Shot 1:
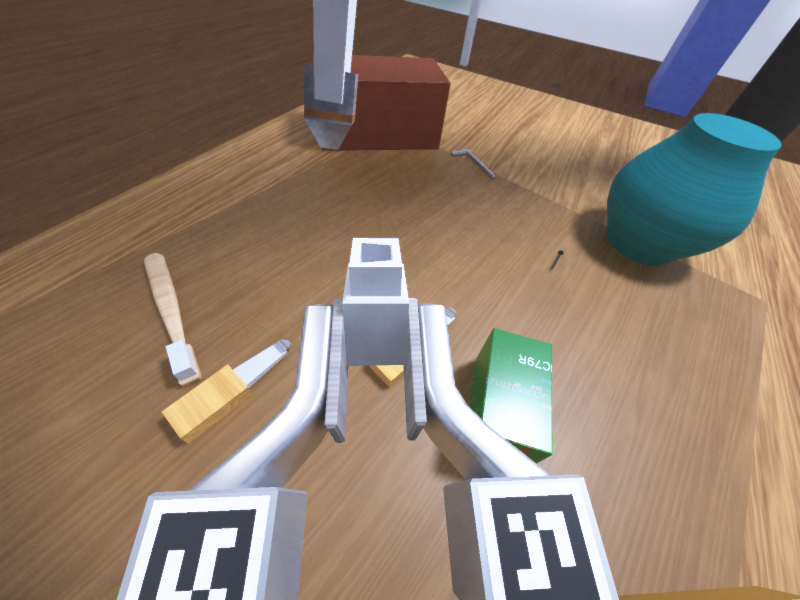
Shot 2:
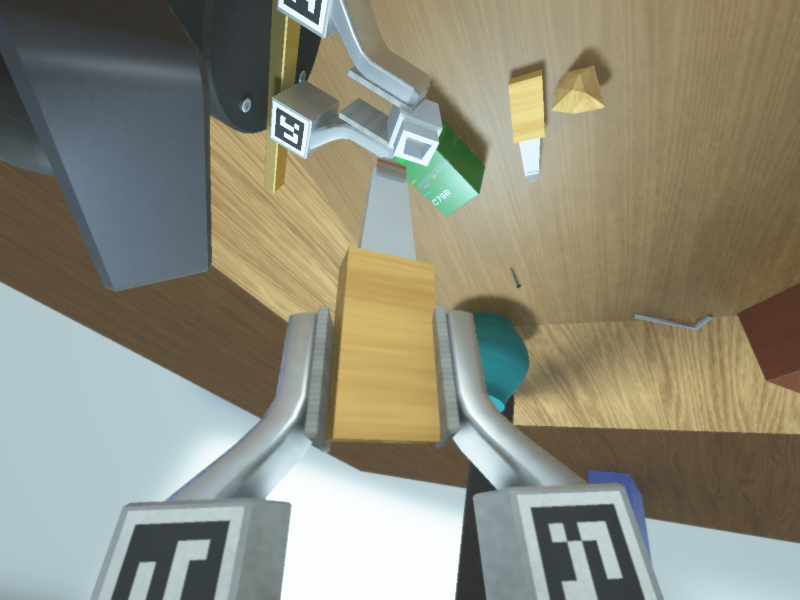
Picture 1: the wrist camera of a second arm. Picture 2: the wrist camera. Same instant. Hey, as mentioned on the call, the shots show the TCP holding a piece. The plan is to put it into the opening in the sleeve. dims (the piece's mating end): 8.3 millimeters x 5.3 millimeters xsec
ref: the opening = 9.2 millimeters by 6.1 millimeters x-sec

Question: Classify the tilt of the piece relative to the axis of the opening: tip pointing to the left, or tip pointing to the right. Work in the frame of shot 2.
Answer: right
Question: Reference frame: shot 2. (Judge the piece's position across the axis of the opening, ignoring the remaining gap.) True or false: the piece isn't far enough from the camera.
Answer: True
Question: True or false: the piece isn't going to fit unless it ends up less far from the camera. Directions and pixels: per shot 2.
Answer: False
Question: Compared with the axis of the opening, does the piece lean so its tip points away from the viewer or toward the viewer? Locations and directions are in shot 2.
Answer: toward
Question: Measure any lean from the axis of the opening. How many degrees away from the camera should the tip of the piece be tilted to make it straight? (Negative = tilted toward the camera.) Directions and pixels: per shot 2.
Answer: 6°
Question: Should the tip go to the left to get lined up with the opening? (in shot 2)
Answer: no
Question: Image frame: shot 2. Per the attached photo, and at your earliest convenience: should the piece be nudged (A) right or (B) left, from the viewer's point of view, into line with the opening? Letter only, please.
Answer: A
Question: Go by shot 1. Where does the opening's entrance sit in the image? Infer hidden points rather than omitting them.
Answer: (375, 251)
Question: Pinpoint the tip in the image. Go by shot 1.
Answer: (330, 146)
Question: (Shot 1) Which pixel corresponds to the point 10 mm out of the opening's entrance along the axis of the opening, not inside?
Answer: (375, 201)
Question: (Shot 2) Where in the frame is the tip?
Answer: (389, 161)
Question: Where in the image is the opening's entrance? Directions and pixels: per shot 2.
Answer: (416, 149)
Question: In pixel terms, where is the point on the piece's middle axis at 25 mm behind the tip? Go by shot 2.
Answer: (387, 232)
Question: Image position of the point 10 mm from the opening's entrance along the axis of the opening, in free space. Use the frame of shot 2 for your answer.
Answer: (417, 167)
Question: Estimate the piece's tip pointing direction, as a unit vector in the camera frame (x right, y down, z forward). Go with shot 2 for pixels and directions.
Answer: [0.01, -0.90, 0.44]
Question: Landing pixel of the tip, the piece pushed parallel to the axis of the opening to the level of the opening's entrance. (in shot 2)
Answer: (387, 121)
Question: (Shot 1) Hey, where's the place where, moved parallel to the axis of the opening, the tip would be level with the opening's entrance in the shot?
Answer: (340, 283)
